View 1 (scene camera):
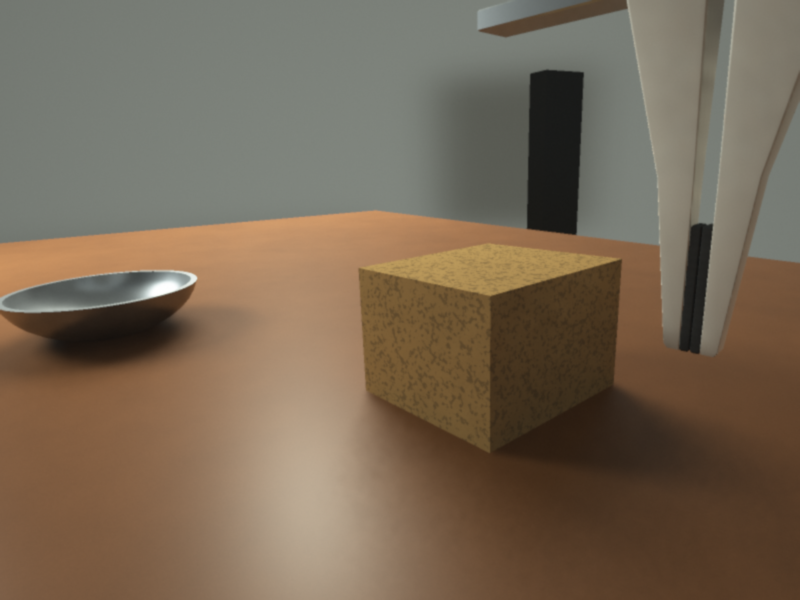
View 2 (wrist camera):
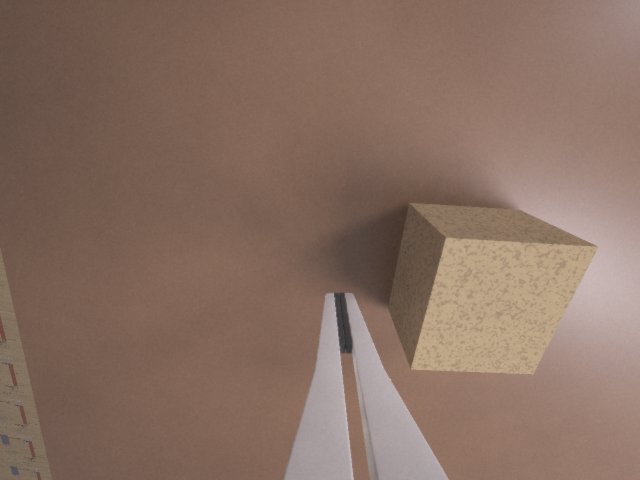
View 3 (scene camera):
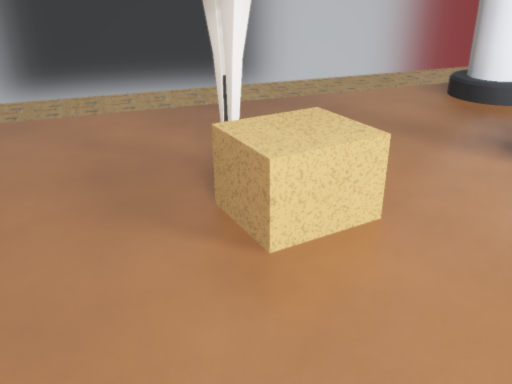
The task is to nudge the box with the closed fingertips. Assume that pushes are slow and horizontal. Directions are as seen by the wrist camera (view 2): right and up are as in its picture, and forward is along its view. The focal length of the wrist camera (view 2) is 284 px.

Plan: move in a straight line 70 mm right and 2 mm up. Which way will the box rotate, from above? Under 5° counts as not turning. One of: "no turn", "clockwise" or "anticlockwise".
no turn

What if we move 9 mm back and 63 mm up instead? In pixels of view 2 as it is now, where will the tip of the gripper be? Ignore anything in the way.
(340, 160)

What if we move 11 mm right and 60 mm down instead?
(362, 422)

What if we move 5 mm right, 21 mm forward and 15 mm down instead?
(345, 316)
